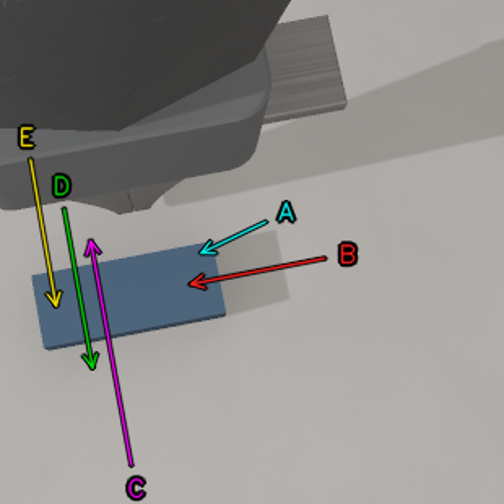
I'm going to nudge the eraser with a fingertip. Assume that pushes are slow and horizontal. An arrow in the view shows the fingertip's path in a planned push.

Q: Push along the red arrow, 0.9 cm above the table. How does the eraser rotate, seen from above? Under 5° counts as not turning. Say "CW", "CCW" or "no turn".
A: no turn

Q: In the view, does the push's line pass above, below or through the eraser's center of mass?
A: Through it

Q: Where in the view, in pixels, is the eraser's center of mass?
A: (129, 296)

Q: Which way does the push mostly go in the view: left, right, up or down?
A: left

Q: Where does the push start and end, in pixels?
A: From (324, 258) to (191, 284)
